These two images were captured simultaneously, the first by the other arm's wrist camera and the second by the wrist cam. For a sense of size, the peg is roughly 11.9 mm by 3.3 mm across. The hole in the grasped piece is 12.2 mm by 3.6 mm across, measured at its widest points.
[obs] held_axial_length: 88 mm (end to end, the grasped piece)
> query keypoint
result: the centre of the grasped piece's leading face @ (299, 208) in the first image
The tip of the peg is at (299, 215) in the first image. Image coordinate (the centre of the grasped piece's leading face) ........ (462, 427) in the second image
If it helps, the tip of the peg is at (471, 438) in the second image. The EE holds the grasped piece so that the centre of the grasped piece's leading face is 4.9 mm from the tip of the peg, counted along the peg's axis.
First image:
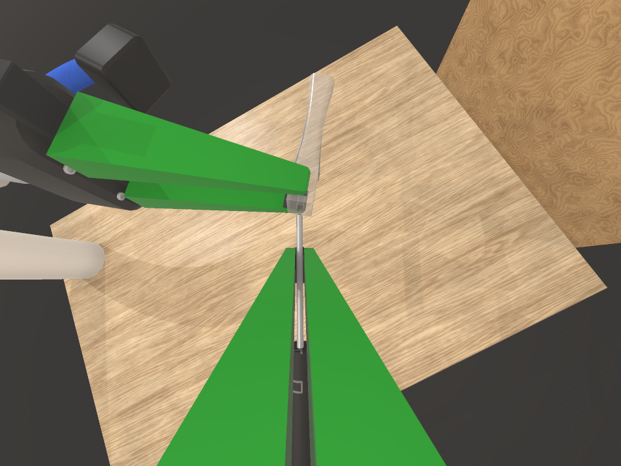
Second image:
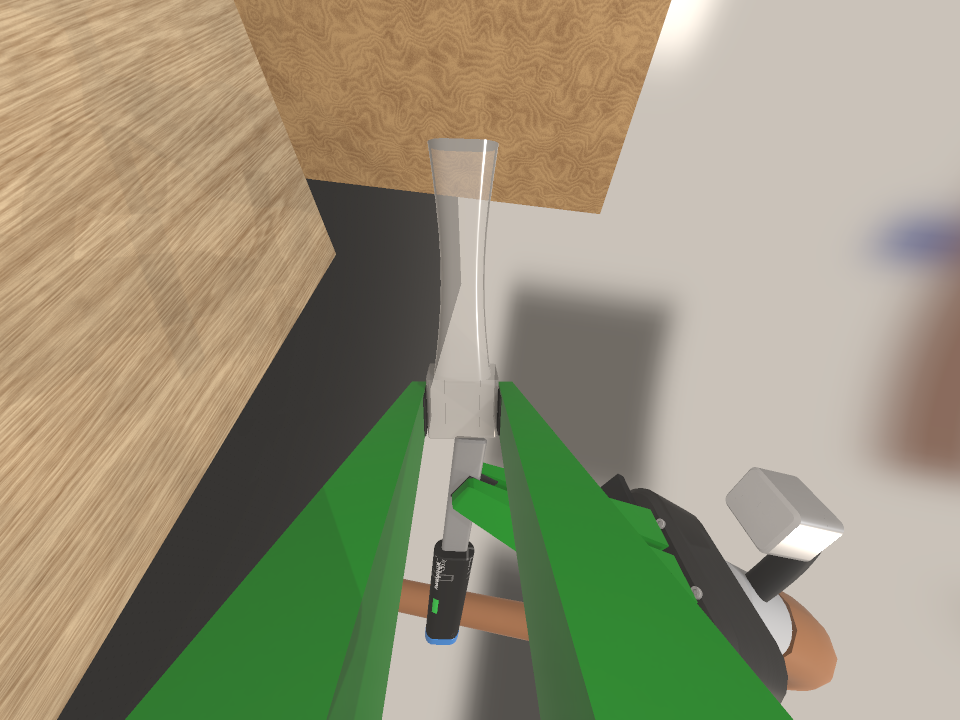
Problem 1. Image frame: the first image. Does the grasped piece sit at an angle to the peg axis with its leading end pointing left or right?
Left

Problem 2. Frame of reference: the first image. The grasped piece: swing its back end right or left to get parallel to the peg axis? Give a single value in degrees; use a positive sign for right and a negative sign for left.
-10

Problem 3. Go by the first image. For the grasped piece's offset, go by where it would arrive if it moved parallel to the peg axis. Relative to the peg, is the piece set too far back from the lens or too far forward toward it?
Too far back from the lens, 3.8 mm.

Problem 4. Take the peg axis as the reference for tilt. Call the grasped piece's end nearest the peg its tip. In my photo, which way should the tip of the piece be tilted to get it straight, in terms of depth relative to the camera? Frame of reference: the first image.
Away from the camera

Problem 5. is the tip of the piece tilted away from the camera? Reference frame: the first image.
no

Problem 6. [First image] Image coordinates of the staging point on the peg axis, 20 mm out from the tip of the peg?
(299, 181)

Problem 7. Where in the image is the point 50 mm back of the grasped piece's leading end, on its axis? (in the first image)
(312, 134)

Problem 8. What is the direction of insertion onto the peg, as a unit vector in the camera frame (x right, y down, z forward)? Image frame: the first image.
[0.01, 0.99, -0.14]

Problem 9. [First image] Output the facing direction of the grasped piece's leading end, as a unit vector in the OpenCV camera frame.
[-0.15, 0.96, -0.24]

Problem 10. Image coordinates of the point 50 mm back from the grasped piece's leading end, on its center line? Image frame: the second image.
(462, 286)

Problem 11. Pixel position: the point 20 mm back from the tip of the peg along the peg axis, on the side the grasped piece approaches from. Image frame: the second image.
(477, 394)

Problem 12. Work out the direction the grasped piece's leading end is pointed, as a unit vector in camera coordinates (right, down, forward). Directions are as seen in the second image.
[-0.02, 0.94, 0.35]

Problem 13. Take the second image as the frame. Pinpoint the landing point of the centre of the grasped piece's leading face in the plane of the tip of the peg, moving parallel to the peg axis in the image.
(461, 437)

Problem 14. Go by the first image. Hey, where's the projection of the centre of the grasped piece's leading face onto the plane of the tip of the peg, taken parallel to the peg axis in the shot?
(299, 217)
